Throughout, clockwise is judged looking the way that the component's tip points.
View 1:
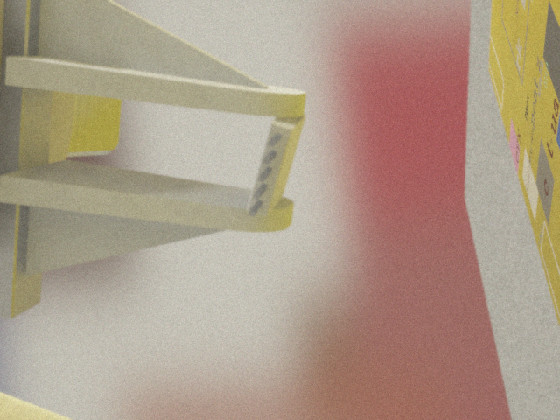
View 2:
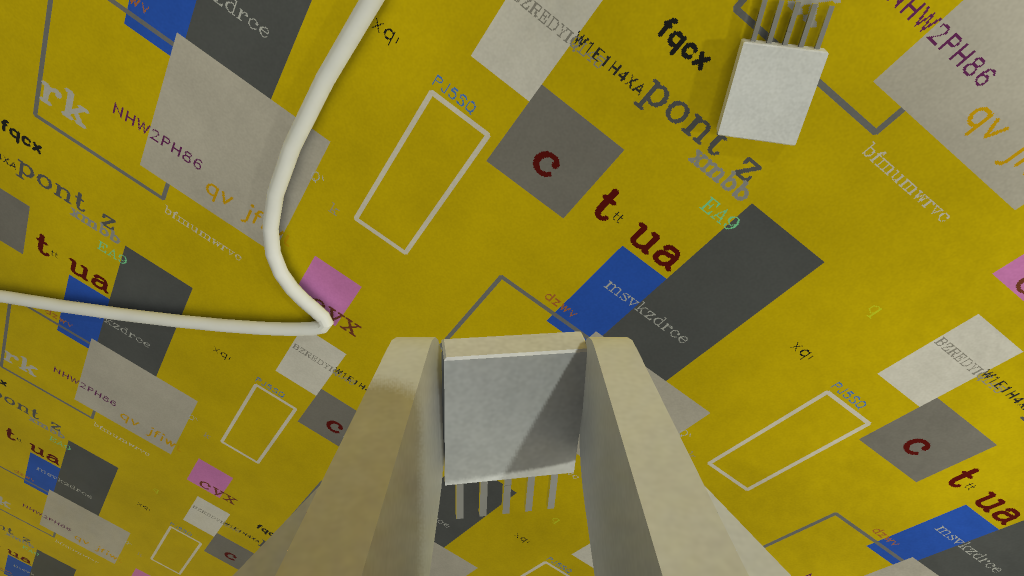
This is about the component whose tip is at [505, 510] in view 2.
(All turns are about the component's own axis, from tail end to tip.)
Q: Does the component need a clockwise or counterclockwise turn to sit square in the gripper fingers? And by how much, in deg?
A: Clockwise, 10 degrees
